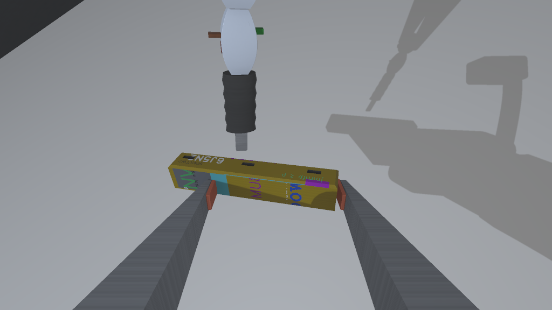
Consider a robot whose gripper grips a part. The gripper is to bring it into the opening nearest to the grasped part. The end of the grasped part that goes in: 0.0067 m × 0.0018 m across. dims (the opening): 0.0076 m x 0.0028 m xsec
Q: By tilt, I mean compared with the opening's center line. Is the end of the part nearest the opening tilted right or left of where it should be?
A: left

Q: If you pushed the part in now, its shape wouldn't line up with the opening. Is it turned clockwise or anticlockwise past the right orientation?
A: It's turned anticlockwise past it.

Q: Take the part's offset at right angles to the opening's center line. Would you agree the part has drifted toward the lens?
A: No

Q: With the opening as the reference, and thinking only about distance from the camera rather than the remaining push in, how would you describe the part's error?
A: Further from the camera than the target

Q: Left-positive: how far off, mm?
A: 3 mm

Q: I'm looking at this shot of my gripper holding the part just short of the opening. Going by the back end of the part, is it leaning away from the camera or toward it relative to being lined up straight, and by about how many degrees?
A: Toward the camera, 7°
